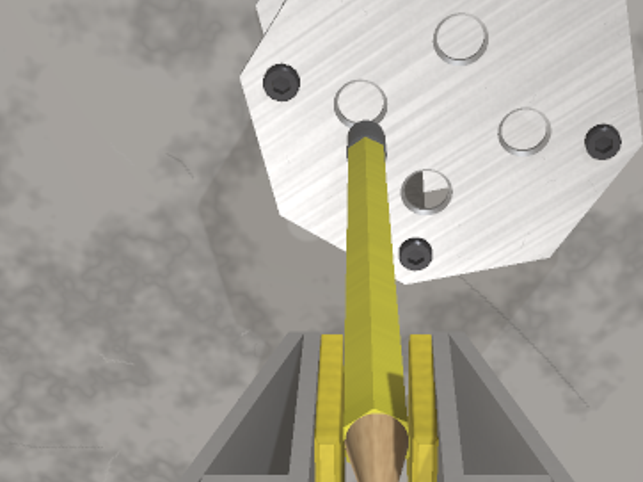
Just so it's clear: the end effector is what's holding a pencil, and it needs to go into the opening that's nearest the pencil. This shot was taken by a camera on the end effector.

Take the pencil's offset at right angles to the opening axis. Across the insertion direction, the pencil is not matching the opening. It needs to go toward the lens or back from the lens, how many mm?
Toward the lens, 6 mm.

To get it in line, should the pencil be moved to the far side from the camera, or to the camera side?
To the camera side, 6 mm.

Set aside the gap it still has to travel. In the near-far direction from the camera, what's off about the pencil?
It's too far from the camera.

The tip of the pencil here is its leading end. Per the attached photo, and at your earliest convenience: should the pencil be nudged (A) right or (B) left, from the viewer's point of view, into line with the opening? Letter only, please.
B

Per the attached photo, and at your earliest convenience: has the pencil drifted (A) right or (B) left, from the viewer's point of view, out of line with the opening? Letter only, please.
A

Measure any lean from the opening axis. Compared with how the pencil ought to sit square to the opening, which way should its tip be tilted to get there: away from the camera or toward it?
Toward it

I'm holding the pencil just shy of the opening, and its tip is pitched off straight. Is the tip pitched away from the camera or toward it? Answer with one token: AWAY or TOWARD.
AWAY

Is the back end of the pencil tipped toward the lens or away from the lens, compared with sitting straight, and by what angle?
Toward the lens, 11.8°
